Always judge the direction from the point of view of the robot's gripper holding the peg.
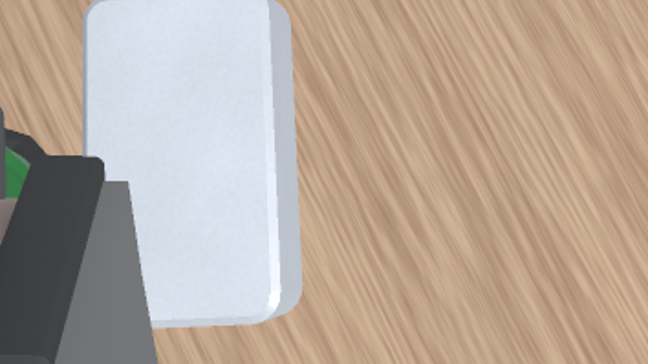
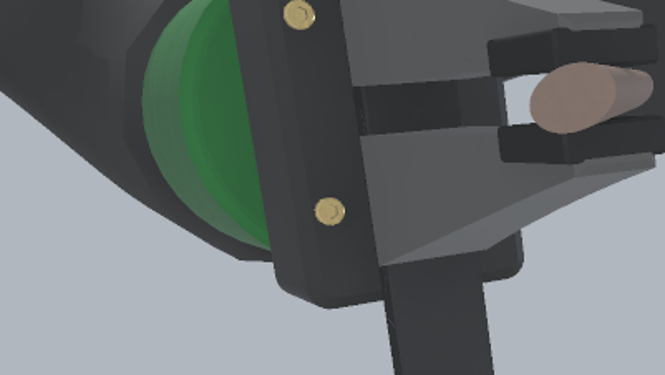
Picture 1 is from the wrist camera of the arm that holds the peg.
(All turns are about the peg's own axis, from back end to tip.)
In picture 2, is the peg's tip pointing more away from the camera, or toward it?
Toward
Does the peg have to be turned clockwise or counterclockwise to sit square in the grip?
Counterclockwise
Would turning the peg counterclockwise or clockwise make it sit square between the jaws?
Counterclockwise
